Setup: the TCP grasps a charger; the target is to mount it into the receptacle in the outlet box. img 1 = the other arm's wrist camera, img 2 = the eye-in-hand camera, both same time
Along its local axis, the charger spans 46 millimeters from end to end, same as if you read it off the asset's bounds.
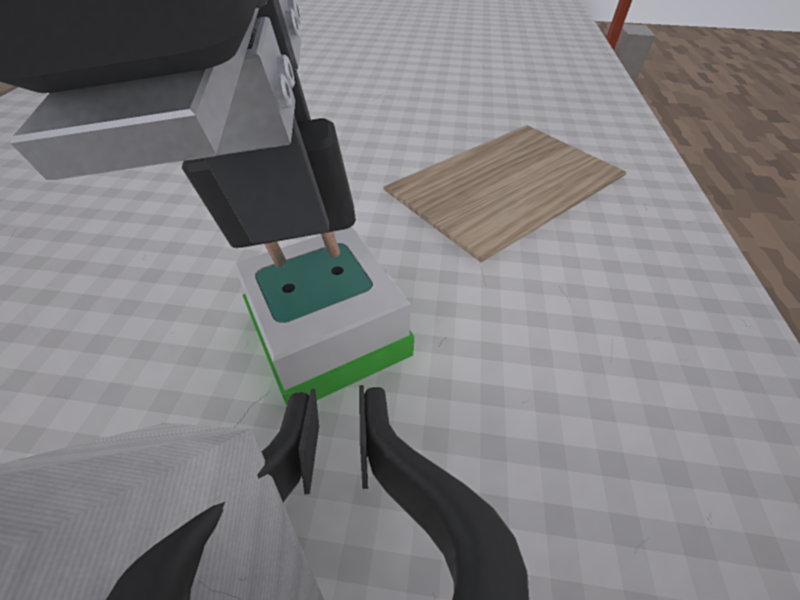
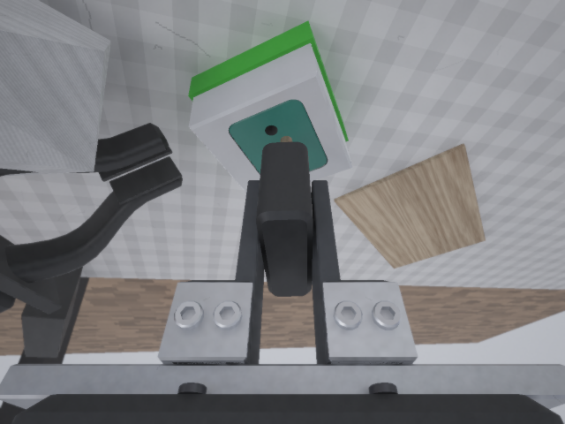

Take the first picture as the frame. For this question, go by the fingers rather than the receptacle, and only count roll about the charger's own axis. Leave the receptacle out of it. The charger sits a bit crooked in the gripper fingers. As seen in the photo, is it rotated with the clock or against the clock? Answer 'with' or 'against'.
against

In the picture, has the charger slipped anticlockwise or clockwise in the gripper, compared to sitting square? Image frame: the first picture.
anticlockwise

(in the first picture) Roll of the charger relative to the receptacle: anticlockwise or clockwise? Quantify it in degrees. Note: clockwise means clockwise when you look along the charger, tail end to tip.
Clockwise, 21 degrees

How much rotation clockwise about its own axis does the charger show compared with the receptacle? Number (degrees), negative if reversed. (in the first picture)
21

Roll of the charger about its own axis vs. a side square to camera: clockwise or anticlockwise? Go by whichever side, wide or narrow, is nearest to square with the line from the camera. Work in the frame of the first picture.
Clockwise

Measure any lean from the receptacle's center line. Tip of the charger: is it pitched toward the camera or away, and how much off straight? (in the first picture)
Away, 3°

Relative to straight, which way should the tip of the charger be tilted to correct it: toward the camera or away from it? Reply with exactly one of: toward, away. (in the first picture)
toward

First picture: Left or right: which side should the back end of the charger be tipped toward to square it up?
Right

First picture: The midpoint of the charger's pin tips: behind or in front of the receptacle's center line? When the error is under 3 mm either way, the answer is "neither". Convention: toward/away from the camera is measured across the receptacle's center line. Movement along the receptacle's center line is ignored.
neither

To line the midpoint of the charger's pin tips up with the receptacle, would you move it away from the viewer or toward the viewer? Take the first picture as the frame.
Toward
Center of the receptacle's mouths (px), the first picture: (313, 279)
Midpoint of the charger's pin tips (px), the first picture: (307, 258)
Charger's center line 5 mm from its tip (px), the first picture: (303, 248)
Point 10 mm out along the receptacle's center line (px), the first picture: (309, 259)
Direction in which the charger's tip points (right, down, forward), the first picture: [0.10, 0.59, 0.80]
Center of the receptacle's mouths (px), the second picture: (281, 147)
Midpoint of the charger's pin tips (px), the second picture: (287, 161)
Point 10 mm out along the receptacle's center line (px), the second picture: (283, 165)
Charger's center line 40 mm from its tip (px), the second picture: (287, 245)
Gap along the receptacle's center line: 9 mm
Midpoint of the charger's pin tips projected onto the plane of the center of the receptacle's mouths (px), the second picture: (285, 145)
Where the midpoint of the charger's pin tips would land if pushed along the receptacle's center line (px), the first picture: (311, 276)

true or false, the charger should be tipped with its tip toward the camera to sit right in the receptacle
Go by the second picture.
true

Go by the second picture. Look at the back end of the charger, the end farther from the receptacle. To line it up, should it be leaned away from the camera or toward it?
Away
